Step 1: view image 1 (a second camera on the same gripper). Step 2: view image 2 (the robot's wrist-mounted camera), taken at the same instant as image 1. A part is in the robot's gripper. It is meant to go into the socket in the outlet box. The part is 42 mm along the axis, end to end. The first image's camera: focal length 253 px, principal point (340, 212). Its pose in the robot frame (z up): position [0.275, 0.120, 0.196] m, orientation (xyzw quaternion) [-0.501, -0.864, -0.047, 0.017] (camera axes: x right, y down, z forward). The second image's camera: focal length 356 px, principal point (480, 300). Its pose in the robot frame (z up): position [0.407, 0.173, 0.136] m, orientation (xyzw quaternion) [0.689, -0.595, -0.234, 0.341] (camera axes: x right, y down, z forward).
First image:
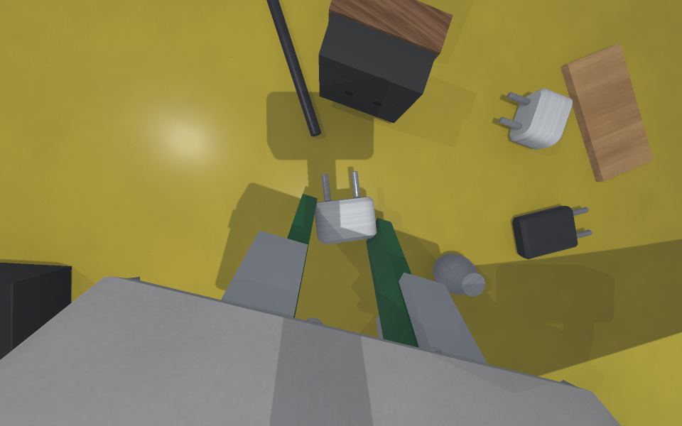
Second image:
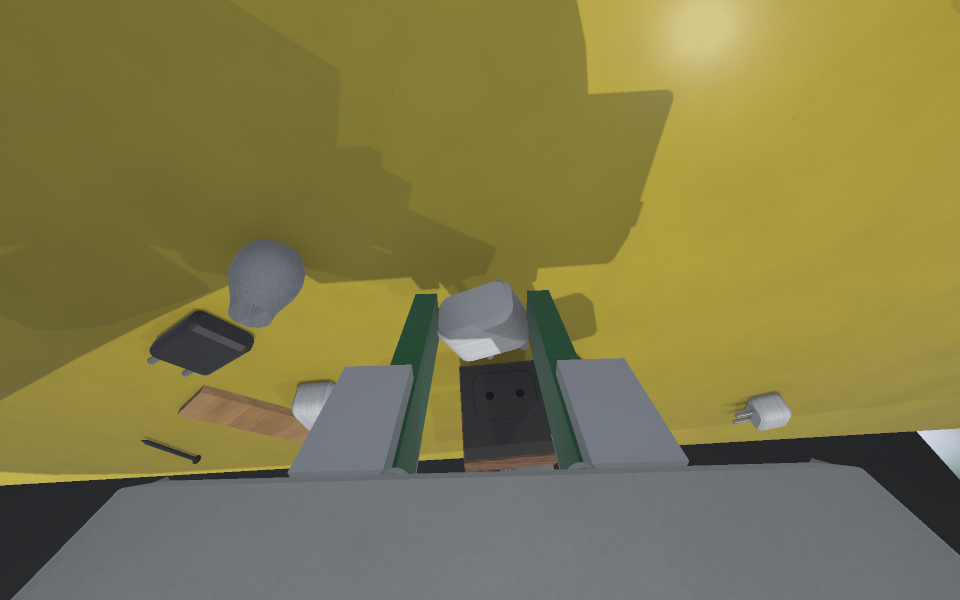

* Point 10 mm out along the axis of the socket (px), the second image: (505, 386)
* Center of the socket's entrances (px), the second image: (504, 394)
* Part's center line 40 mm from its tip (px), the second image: (473, 309)

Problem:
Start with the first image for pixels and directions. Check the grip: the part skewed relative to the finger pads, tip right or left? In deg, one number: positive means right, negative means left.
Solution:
-24.4
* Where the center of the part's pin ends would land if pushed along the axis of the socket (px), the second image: (504, 394)
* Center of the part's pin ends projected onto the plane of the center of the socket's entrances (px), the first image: (363, 98)
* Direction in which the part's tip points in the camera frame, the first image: [-0.11, -0.99, -0.08]

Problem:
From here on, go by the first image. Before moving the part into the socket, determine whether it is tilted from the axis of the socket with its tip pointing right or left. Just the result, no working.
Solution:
Left

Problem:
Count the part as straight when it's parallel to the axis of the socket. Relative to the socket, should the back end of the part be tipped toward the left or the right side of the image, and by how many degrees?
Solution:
Toward the left side, 24.4 degrees
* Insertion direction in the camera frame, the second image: [0.03, 0.66, 0.75]
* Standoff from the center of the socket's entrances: 48 mm

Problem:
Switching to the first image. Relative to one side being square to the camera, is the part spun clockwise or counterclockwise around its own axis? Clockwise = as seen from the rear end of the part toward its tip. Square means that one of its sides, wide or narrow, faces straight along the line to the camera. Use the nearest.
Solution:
Clockwise
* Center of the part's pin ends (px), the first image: (339, 172)
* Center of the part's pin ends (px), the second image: (507, 351)
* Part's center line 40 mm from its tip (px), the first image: (346, 235)

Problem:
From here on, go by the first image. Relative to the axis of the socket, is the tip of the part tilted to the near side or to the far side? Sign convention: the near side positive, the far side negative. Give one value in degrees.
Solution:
+1.3

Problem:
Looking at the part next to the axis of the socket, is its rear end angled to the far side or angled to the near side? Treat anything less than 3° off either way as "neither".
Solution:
neither
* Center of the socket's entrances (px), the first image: (363, 98)
